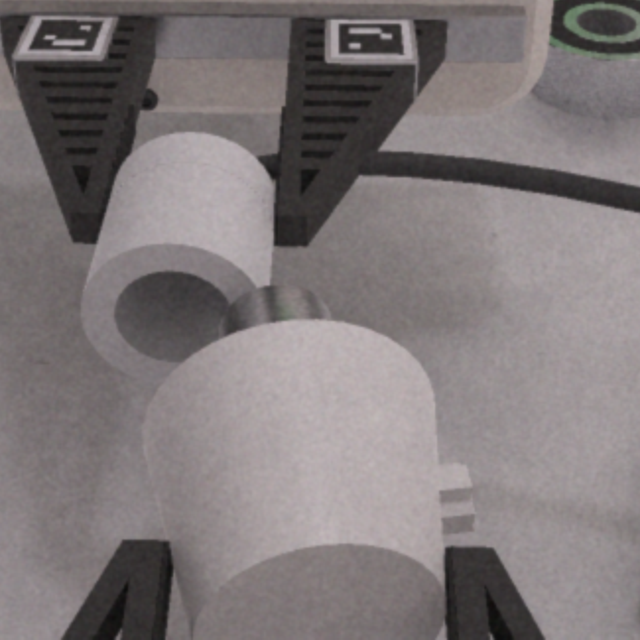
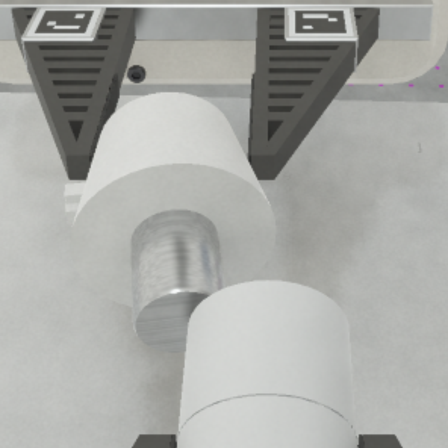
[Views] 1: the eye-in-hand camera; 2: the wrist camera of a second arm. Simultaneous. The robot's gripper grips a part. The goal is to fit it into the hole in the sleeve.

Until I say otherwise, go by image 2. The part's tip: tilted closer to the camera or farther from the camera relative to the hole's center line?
closer

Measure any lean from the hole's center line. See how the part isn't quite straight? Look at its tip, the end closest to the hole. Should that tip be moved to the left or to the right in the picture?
Left

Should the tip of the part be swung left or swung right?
It should be swung left.
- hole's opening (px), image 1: (173, 317)
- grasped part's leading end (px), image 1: (274, 324)
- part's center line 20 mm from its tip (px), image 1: (292, 442)
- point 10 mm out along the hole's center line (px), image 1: (164, 370)
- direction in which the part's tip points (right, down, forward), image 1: [-0.13, -0.51, 0.85]
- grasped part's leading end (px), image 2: (181, 322)
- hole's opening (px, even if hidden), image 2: (268, 332)
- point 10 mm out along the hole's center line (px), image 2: (269, 281)
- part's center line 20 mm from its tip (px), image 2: (174, 232)
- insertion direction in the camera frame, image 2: [0.00, 0.60, -0.80]
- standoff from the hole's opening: 2 mm
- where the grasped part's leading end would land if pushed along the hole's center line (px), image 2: (180, 330)
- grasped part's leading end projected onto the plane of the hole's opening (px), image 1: (275, 317)

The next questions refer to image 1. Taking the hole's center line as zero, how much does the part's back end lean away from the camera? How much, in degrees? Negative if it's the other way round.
1.4

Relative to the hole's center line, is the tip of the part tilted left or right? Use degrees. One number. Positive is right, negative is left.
-9.1
